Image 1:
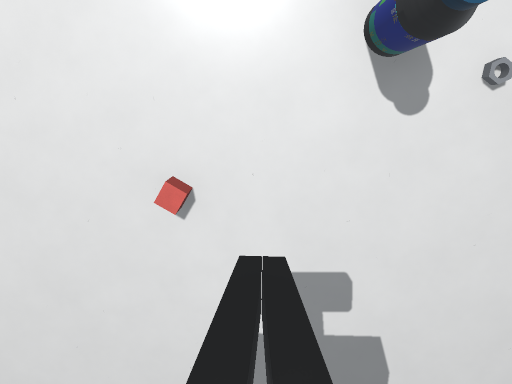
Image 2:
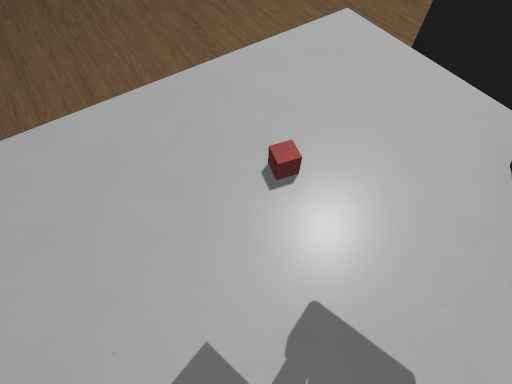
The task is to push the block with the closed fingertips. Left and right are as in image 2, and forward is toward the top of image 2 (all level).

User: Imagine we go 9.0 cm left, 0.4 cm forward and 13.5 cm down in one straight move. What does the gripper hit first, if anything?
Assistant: Nothing
